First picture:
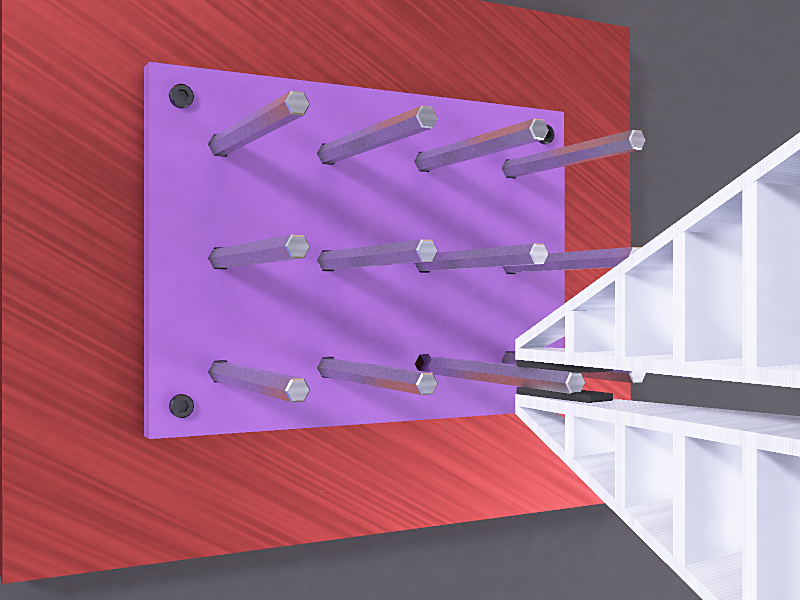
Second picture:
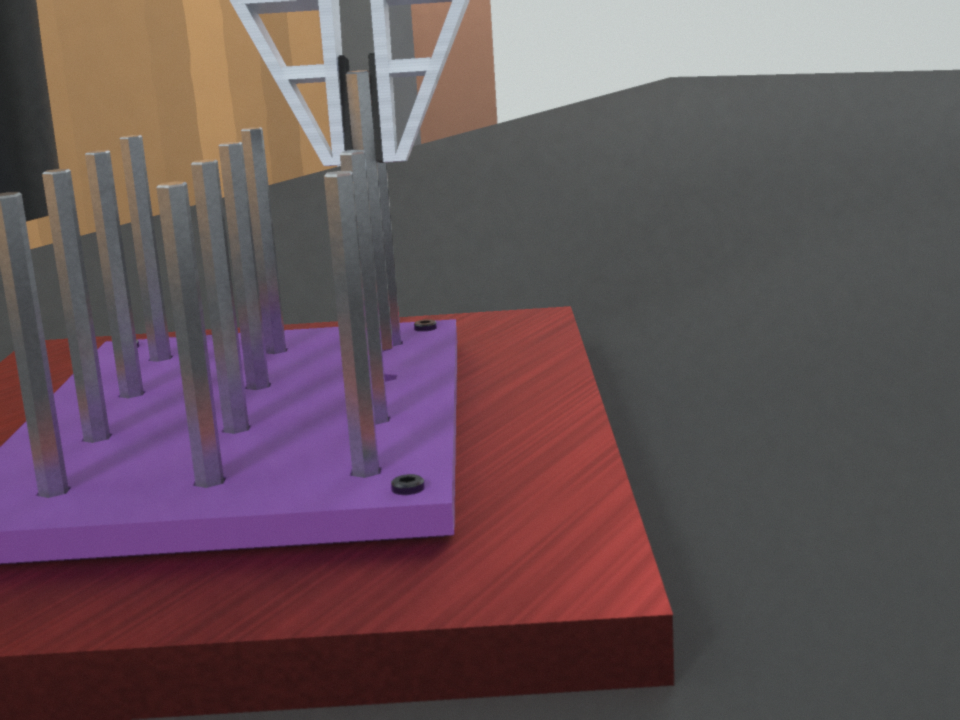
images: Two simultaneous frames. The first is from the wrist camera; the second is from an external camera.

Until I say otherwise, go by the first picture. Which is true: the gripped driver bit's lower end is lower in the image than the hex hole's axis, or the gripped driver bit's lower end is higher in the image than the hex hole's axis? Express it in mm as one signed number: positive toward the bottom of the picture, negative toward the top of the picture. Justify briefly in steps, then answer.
Tip at (436, 365), hex hole at (424, 363)
Gap along the axis ≈ 4.9 mm
Pushed straight in, it lands at (424, 364)
Its miss has a component of 0.4 px toward the bottom of the picture
Scale that way ≈ 4.97 px/mm
Offset = 0.4 / 4.97 = 0.1 mm
So: 0.1

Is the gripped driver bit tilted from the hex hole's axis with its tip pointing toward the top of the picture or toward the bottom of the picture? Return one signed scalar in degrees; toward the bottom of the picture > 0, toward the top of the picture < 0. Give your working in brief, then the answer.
Tip at (436, 365)
30 mm back along its center line: (525, 376)
If it were straight, that would be at (525, 377)
The difference has a component of 0.5 px toward the top of the picture
At about 5.99 px/mm, that's 0.5 / 5.99 = 0.1 mm
Its back end leans asin(0.1 / 30) = 0° that way
So: 0

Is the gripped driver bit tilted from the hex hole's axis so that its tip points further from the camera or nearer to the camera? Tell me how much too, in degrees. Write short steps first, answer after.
If it were straight, the gripped driver bit would be seen about 30° from end-on
It's seen about 30° from end-on
Its back end leans 30 - 30 = 0°
So: 0°
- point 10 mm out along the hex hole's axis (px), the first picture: (449, 366)
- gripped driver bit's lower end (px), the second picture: (382, 348)
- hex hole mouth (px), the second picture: (384, 377)
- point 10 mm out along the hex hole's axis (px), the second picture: (379, 317)
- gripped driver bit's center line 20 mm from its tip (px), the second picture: (371, 225)
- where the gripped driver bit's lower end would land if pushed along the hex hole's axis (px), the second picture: (384, 377)
